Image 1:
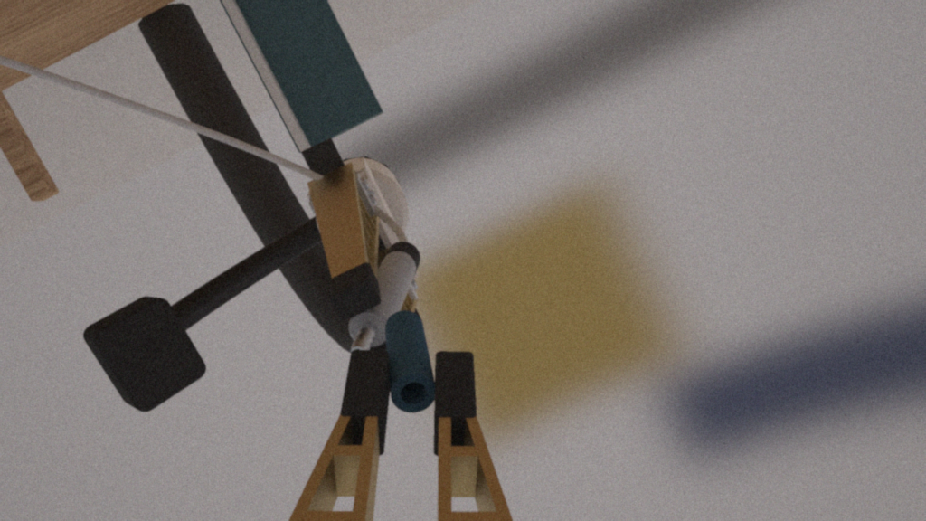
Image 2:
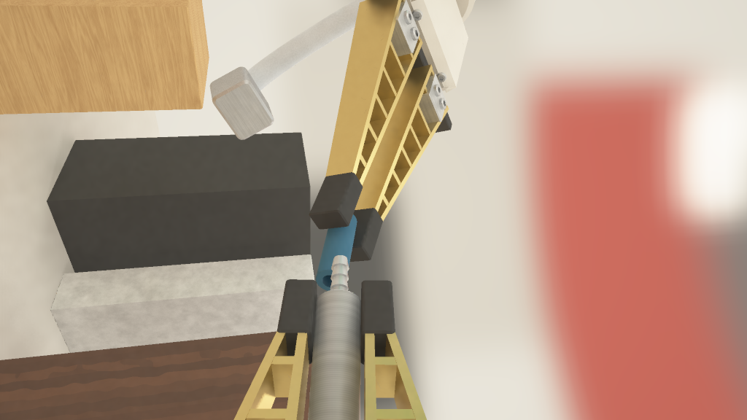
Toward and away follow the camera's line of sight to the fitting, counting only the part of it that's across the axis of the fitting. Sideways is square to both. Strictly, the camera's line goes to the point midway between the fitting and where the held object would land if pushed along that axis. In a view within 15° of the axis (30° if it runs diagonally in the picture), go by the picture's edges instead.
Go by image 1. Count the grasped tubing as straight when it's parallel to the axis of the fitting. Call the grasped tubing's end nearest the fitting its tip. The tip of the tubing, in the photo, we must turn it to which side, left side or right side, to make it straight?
right
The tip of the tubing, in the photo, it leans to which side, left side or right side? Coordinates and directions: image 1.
left
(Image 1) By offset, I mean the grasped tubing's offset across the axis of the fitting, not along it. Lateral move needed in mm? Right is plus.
-8.1 mm
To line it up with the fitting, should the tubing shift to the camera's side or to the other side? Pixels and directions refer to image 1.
the other side
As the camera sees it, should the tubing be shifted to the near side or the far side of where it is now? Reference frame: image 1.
the far side
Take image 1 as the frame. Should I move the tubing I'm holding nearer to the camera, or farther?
I should move it farther.
